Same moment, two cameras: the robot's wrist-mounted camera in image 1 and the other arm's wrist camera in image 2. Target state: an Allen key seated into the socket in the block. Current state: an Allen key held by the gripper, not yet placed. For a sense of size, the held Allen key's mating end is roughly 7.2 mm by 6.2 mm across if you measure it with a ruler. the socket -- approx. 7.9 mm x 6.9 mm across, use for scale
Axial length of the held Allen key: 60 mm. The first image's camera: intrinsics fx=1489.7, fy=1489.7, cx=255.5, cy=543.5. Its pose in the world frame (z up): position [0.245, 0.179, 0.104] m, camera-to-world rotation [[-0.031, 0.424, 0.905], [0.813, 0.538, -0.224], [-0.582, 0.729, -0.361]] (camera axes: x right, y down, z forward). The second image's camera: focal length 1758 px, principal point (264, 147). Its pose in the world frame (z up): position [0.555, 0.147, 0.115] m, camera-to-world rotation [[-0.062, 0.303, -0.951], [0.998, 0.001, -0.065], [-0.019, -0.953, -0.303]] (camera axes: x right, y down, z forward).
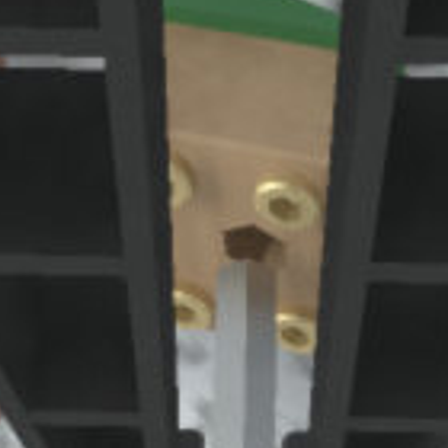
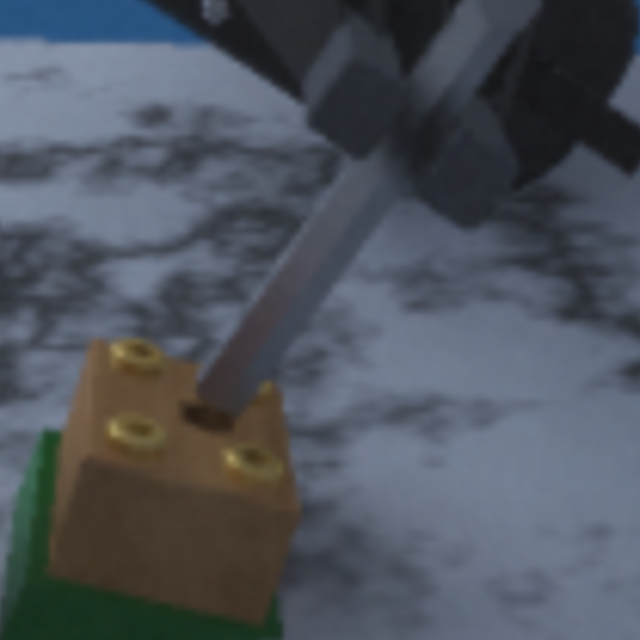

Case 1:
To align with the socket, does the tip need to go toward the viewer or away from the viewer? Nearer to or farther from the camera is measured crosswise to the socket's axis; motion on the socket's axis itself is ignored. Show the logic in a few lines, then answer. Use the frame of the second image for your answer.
The second image: tip at (215, 399), socket at (208, 418)
The first image: tip at (246, 277), socket at (255, 249)
Let g be the gap along the axis, d the offset away from the second image's camera, and s the offset to the right in the second image
s ≈ 0.1 mm
In the second image it looks 2.2 mm out along the axis: 0.91 g + 0.42 d = 2.2
In the first image it looks 3.0 mm out along the axis: 0.8 g - 0.6 d - 0.08 s = 3.0
Solving: g = 2.9 mm, d = -1.1 mm
Answer: Away
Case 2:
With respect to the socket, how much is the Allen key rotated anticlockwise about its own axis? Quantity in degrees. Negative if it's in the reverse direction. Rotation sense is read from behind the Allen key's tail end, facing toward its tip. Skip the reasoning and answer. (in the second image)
-5
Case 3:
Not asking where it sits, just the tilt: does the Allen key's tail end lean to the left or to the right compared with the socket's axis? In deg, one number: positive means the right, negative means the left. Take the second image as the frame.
16
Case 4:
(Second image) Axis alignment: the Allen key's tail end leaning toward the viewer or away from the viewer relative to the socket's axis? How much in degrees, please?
3 degrees away
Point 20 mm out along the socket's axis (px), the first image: (195, 401)
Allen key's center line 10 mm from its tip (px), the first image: (245, 354)
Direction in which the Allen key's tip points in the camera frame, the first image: [0.01, -0.87, 0.49]
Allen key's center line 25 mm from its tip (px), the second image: (340, 225)
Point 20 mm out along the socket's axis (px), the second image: (260, 261)
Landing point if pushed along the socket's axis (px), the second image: (208, 422)
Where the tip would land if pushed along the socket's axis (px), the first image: (255, 255)
